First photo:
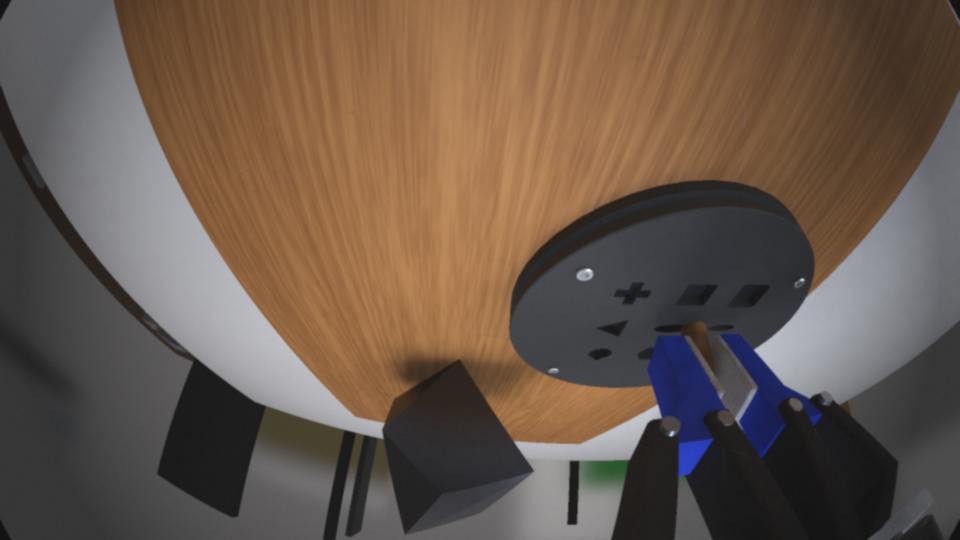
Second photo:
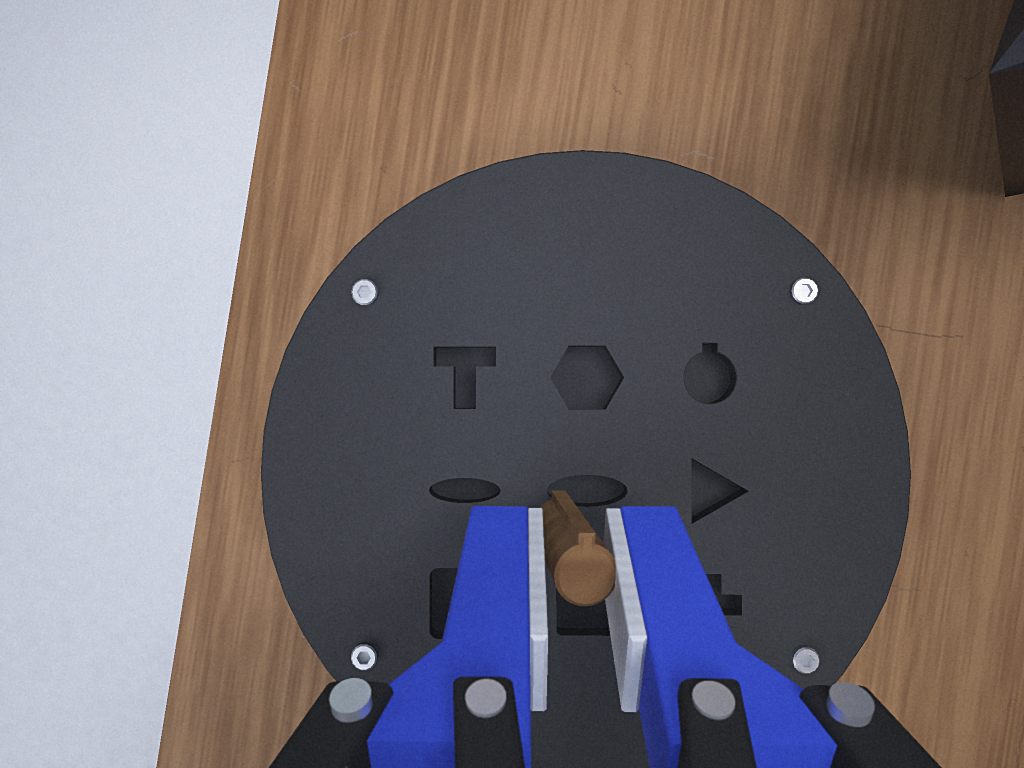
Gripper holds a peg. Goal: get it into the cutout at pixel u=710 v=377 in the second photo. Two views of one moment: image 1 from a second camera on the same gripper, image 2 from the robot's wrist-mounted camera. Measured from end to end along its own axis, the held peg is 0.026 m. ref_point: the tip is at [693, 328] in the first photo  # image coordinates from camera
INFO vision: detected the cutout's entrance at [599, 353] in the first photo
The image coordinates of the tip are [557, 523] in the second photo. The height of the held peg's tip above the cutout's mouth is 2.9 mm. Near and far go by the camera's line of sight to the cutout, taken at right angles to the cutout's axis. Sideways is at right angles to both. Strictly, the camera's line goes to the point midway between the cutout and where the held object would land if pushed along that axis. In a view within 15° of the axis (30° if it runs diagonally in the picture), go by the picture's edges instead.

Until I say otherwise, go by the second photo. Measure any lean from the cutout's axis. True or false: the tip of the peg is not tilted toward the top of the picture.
False
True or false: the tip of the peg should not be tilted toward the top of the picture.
True
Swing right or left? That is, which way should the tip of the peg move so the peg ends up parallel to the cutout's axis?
right
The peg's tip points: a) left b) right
a
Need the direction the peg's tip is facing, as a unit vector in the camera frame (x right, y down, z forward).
[-0.10, -0.10, 0.99]
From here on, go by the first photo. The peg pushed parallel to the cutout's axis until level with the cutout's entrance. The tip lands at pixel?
[691, 320]
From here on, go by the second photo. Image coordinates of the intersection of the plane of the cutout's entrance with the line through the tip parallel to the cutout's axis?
[556, 520]
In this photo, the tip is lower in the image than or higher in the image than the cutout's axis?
lower
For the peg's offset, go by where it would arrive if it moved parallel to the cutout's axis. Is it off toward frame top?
No
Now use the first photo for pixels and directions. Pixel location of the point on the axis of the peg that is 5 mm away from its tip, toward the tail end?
[695, 339]
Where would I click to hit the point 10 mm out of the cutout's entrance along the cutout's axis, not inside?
[601, 377]
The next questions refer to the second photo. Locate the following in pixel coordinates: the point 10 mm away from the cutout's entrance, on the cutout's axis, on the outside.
[726, 376]
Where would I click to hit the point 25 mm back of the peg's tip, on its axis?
[586, 574]
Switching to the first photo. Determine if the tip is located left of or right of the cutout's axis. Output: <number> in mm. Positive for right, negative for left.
+37.3
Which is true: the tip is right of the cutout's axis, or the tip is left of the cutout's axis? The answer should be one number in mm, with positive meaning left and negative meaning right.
-37.3
